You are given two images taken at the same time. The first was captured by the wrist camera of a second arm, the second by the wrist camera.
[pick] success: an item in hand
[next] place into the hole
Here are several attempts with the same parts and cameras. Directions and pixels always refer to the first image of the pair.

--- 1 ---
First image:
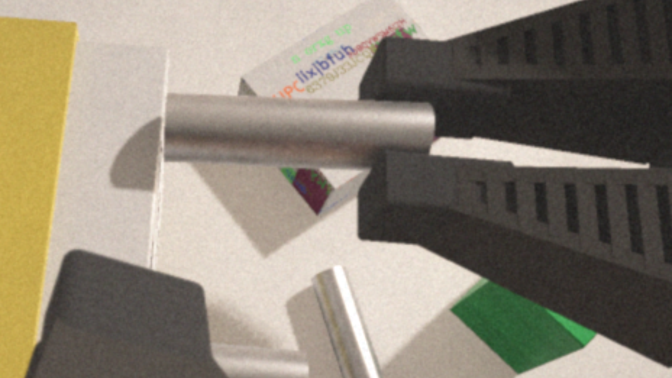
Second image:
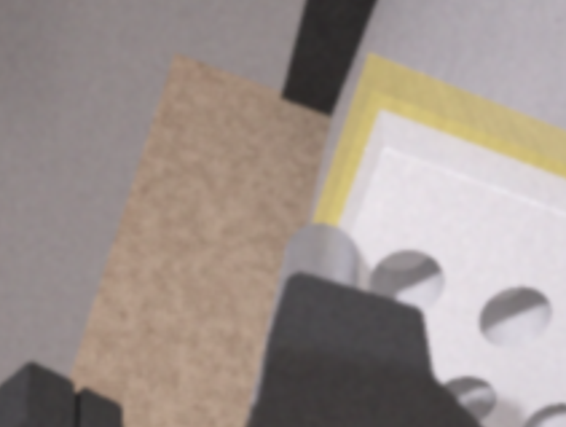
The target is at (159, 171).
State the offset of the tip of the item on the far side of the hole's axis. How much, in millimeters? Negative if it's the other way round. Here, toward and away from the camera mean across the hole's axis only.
-13
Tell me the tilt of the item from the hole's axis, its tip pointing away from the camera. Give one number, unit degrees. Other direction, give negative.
1
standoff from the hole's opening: 1 mm

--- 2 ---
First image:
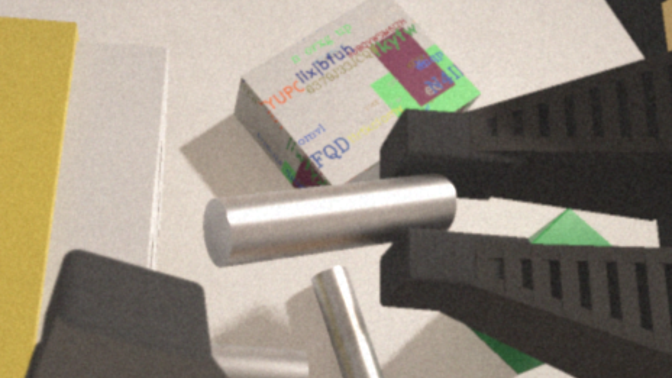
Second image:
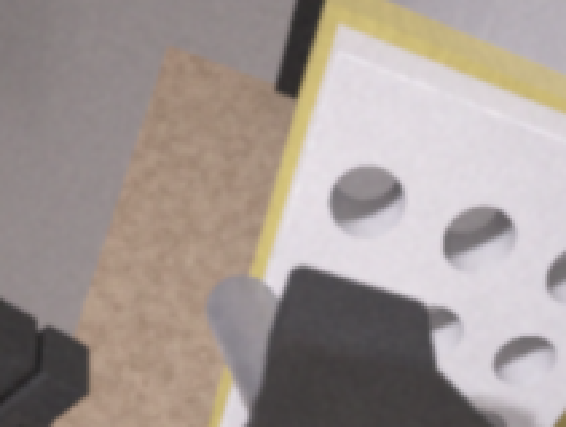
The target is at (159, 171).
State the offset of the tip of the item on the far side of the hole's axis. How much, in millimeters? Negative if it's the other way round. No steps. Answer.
-23
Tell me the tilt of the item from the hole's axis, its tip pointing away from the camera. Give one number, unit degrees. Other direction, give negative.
-21
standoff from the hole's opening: 11 mm

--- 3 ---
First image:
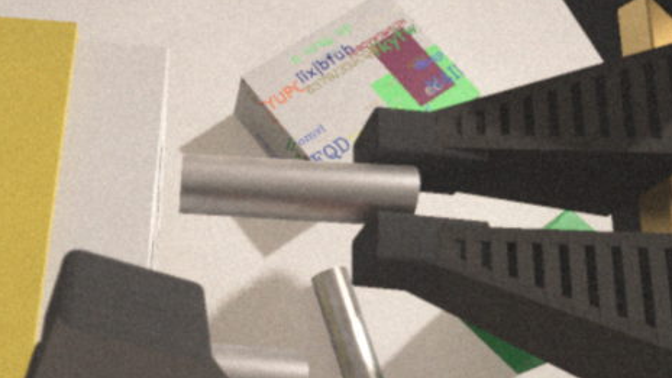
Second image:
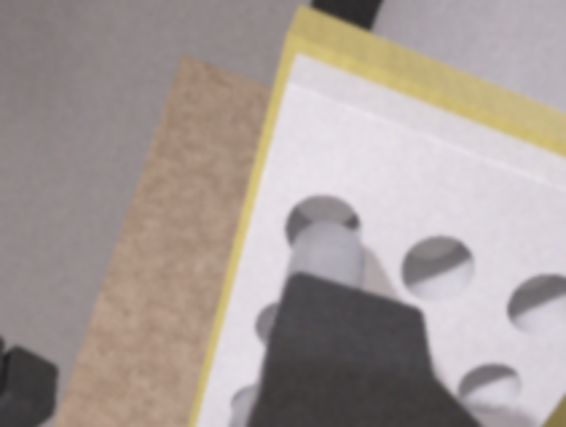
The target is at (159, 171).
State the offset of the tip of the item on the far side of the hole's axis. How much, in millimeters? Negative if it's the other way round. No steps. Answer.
1
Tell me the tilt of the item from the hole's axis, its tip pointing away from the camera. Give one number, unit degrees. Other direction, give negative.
2
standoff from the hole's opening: 5 mm

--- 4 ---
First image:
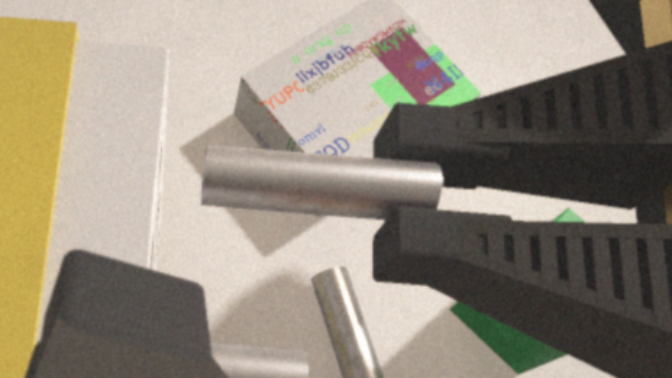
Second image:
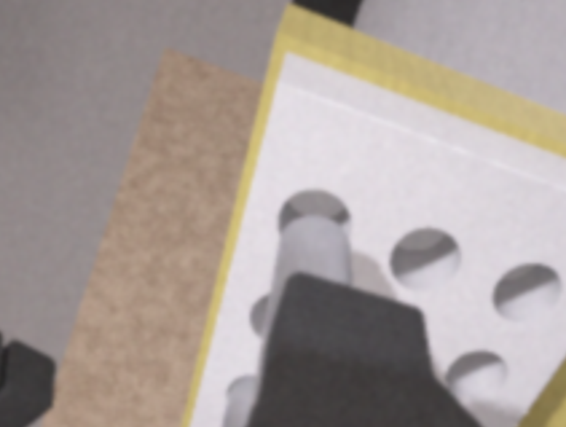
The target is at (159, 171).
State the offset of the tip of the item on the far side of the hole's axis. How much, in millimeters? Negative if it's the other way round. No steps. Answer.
0
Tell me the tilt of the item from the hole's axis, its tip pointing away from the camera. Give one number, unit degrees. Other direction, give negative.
0
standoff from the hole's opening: 9 mm
